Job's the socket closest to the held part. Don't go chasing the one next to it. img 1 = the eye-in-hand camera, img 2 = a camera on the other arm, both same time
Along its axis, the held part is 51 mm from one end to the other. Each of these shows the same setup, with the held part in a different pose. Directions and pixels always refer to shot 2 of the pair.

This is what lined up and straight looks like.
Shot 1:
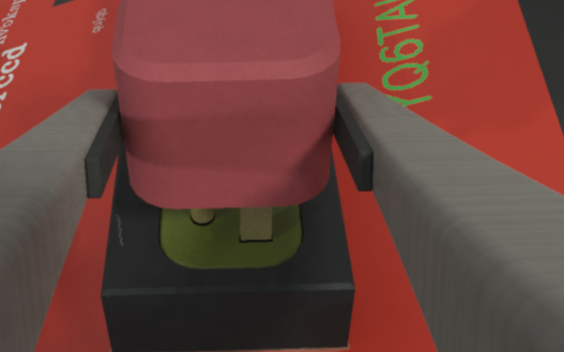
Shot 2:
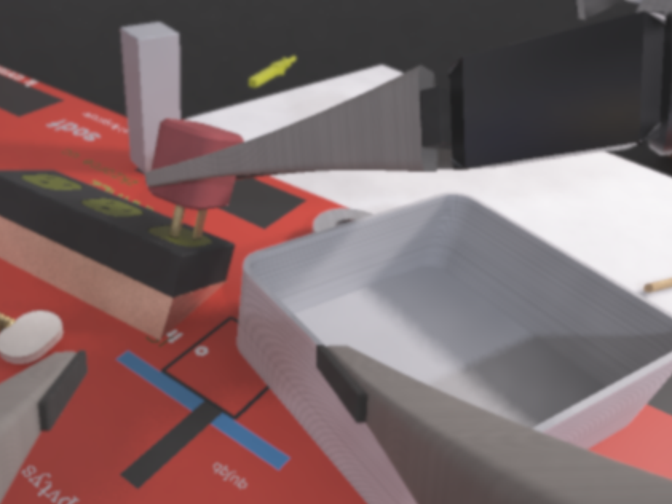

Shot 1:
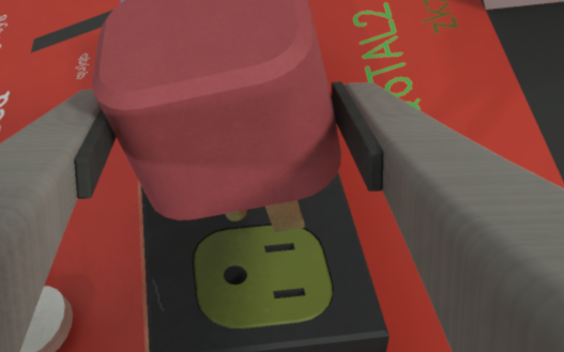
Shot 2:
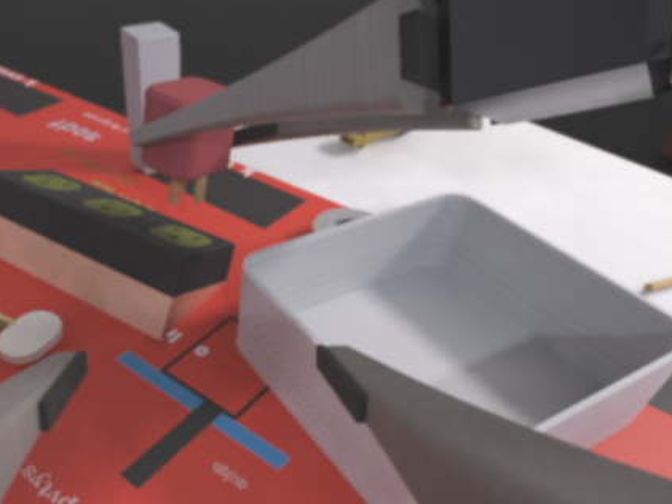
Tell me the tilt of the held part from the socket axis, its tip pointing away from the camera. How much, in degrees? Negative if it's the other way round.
13

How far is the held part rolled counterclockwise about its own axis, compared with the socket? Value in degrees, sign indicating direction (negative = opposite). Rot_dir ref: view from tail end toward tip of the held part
-6

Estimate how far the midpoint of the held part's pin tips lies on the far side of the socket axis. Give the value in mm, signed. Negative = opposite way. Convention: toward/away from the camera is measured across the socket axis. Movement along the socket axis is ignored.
3
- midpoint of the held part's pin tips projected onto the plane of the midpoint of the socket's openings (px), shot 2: [175, 232]

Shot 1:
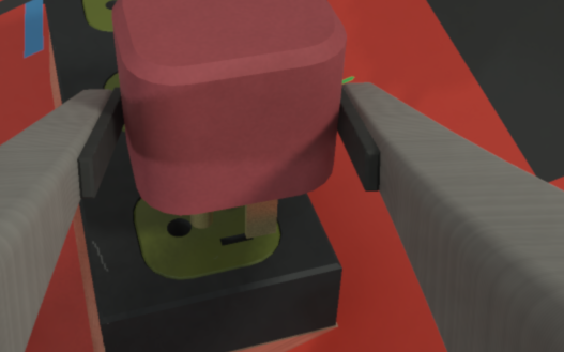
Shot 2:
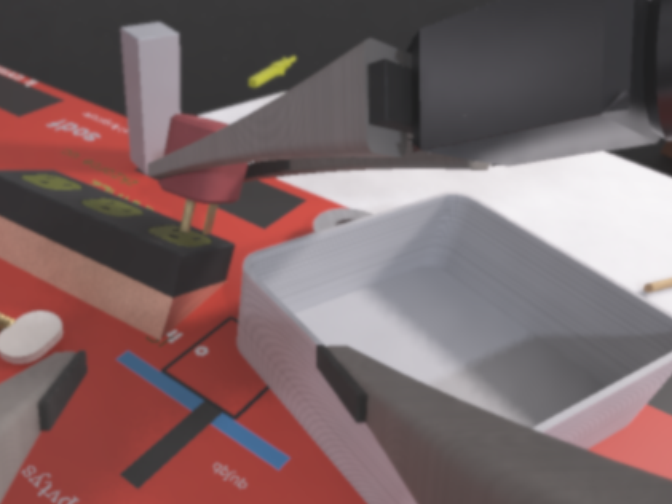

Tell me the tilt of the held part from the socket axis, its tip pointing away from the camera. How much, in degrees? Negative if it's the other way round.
-1

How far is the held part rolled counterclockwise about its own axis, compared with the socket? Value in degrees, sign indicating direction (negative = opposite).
-1

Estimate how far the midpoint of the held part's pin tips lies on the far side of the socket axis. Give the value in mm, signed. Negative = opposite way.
3
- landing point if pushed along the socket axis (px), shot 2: [189, 236]

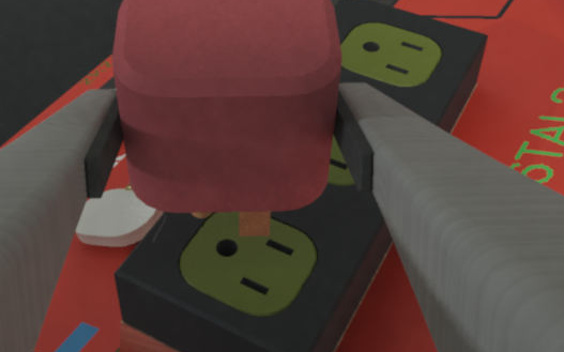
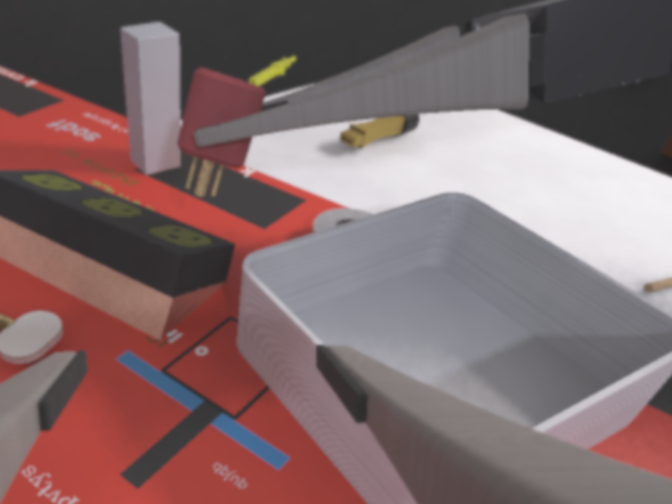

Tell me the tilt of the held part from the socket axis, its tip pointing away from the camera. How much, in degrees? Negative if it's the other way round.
0

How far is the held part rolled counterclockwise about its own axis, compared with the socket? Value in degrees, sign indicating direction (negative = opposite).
31

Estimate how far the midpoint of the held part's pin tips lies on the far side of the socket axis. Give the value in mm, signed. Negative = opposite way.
-4
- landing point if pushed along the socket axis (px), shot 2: [189, 239]

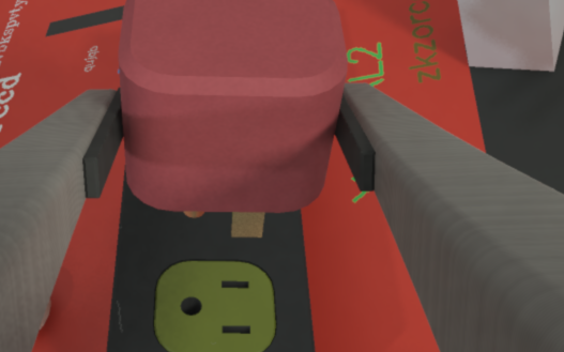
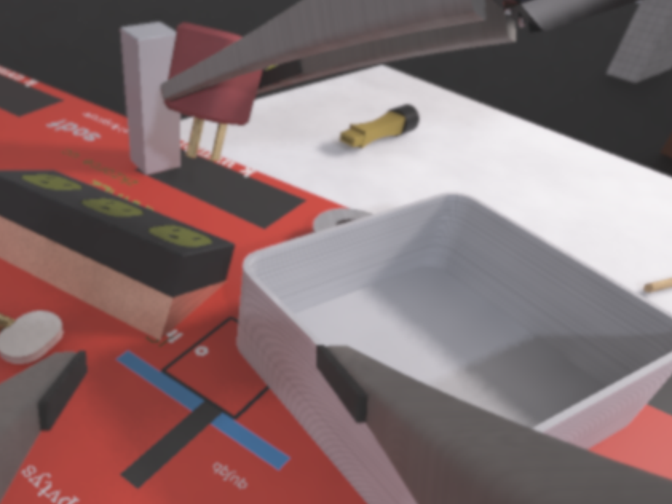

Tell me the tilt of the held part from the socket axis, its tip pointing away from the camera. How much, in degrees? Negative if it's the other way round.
0

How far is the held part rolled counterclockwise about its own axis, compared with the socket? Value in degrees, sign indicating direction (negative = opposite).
0

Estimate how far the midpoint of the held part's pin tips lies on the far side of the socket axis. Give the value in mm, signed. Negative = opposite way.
0
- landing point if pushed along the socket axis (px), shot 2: [180, 235]
